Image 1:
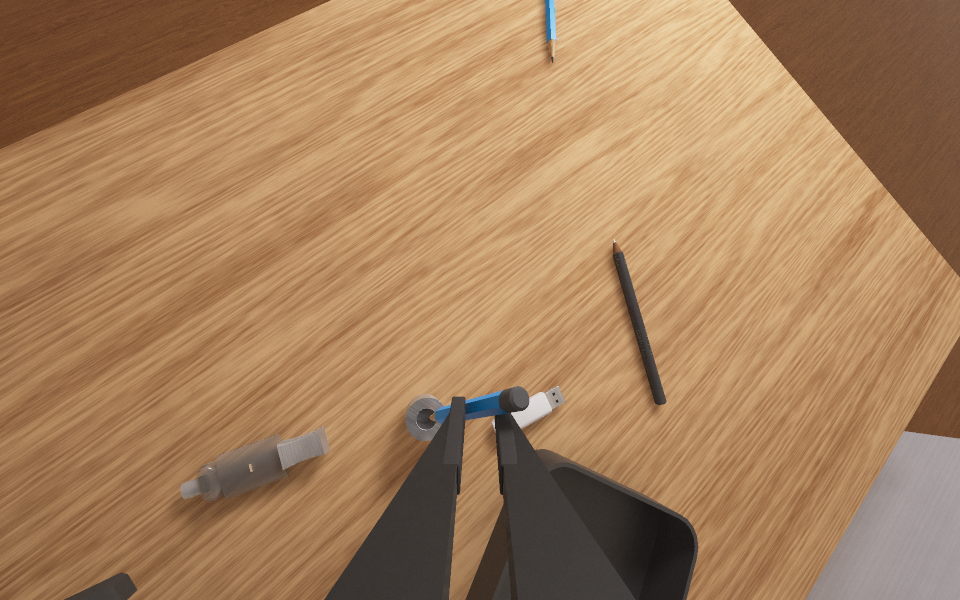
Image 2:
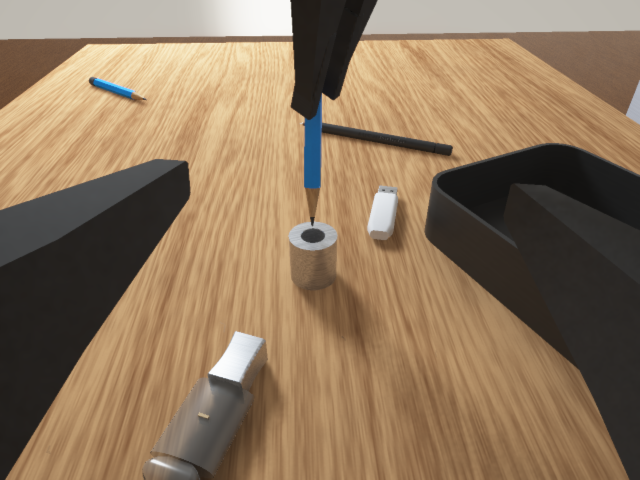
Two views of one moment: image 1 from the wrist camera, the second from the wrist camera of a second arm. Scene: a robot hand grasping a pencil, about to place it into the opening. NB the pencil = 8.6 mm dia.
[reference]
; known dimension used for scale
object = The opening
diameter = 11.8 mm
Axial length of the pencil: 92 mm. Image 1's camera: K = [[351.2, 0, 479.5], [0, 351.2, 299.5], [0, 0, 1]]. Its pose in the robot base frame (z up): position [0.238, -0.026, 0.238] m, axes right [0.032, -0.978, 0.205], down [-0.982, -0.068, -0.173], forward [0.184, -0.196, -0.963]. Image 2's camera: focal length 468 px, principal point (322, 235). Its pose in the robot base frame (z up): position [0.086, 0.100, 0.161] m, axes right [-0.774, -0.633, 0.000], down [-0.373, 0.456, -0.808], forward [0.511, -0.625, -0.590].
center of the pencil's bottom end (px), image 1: (428, 418)
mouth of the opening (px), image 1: (426, 419)
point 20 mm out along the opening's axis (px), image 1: (428, 425)
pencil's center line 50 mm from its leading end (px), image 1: (468, 409)
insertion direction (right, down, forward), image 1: [-0.20, 0.17, 0.96]
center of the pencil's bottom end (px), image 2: (312, 226)
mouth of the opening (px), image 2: (313, 235)
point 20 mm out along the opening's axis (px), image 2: (312, 200)
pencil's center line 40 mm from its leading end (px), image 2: (312, 142)
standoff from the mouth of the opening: 4.7 mm
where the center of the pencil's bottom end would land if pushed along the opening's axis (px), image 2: (312, 233)
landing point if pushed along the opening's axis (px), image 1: (428, 417)

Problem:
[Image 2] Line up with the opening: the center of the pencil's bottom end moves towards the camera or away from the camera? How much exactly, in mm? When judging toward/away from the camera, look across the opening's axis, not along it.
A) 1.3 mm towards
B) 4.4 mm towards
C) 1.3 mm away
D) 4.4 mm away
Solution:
A

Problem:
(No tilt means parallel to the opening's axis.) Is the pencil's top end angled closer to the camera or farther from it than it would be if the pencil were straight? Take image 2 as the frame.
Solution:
It's angled farther from the camera.

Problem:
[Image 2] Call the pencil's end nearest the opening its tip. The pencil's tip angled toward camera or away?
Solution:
toward

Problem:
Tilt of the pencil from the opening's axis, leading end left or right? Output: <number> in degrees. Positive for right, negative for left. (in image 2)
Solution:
-1
